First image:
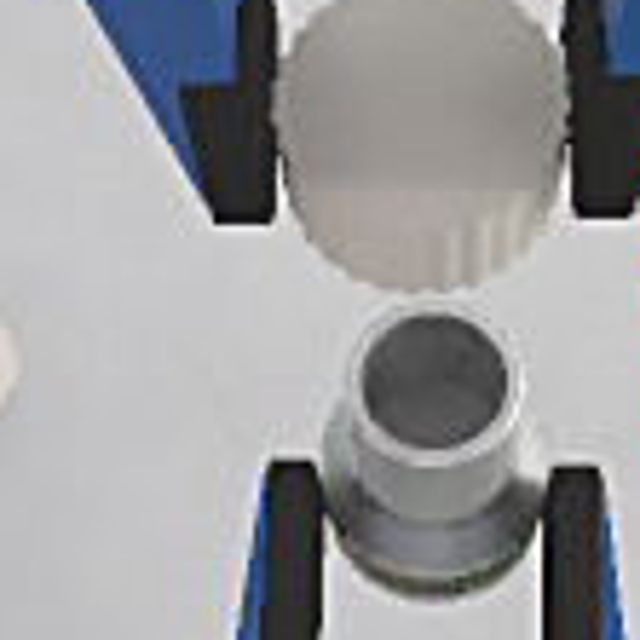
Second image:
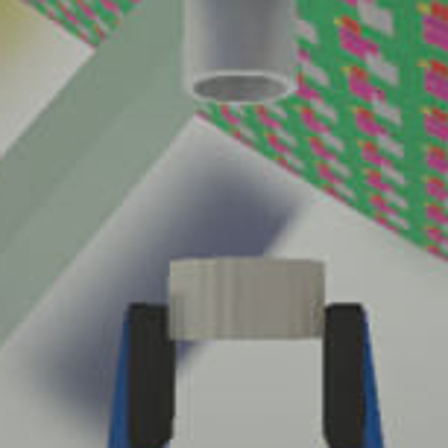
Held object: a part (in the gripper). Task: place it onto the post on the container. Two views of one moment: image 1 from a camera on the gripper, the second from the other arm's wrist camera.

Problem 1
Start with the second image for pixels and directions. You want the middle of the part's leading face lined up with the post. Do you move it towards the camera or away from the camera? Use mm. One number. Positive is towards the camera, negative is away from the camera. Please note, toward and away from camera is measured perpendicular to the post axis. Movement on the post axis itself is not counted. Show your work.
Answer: The second image: leading end at (246, 264), post at (240, 89)
The first image: leading end at (422, 168), post at (433, 380)
Let g be the gap along the axis, d the offset away from the second image's camera, and s the offset to the right in the second image
s ≈ 1.0 mm
In the second image it looks 26.7 mm out along the axis: 0.96 g + 0.29 d = 26.7
In the first image it looks 17.5 mm out along the axis: 0.35 g + 0.94 d + 0.02 s = 17.5
Solving: g = 25.0 mm, d = 9.3 mm
Final answer: 9.3
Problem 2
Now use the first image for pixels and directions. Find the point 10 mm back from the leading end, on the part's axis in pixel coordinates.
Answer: (421, 107)
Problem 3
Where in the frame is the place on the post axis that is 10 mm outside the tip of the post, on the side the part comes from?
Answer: (433, 341)
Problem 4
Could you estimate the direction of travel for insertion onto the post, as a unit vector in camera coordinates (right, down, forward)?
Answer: [0.00, 0.51, 0.86]
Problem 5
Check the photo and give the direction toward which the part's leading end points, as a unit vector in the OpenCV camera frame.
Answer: [0.00, 0.51, 0.86]
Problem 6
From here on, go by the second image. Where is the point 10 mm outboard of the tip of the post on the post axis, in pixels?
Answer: (240, 155)
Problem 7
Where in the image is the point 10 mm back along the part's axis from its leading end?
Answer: (247, 329)
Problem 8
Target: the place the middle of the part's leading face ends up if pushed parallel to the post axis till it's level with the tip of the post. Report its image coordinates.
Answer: (246, 106)
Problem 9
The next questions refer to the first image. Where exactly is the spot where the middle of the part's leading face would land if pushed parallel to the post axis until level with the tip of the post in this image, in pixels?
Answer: (425, 290)
